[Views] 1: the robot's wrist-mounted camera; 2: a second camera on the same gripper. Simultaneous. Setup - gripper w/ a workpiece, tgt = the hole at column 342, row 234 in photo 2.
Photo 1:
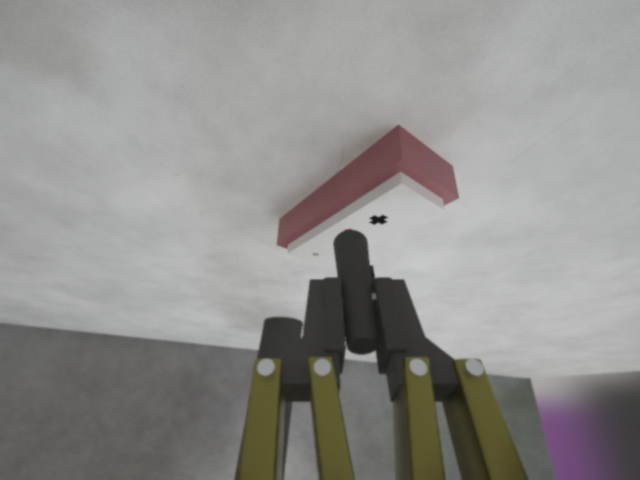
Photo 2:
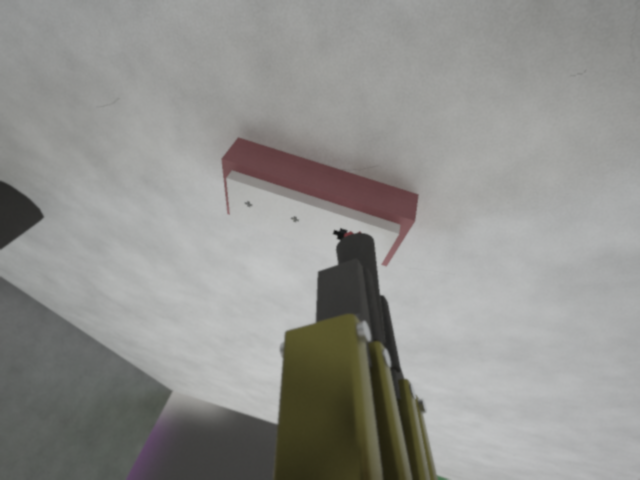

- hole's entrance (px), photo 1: (378,220)
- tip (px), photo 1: (349,235)
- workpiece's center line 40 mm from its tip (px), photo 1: (359,319)
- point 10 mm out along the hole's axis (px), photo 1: (379,237)
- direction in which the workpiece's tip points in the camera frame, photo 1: [0.00, -0.72, 0.69]
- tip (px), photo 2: (353,237)
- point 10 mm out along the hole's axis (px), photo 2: (337,249)
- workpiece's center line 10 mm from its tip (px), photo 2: (356,255)
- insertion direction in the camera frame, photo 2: [0.28, -0.76, 0.59]
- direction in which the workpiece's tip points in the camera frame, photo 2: [0.00, -0.72, 0.69]
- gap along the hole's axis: 19.7 mm
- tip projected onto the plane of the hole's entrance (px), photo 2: (362,206)
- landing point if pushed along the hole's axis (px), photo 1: (349,197)

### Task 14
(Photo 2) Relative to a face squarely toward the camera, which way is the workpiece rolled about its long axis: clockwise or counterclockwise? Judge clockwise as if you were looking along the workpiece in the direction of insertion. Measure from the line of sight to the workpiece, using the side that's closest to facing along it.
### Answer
counterclockwise

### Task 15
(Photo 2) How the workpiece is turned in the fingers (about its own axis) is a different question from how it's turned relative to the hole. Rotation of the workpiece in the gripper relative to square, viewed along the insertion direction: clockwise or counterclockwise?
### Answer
Counterclockwise

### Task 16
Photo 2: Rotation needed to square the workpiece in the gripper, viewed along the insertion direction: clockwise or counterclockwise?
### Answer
Clockwise

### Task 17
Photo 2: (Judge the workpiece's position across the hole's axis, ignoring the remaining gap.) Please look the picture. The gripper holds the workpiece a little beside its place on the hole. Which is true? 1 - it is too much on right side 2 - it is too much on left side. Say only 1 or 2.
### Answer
1

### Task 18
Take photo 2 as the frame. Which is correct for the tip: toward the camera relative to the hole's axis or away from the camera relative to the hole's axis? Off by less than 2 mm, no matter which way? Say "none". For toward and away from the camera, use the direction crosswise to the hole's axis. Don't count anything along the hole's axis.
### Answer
toward

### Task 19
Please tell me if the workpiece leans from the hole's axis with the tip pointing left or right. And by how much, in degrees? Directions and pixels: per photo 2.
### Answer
left, 16 degrees

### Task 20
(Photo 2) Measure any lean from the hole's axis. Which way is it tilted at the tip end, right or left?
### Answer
left

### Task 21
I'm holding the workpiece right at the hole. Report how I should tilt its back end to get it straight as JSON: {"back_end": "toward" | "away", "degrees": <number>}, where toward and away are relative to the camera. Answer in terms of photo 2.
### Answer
{"back_end": "away", "degrees": 8}

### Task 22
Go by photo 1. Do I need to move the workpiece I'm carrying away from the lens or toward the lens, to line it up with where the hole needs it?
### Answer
I need to move it away from the lens.
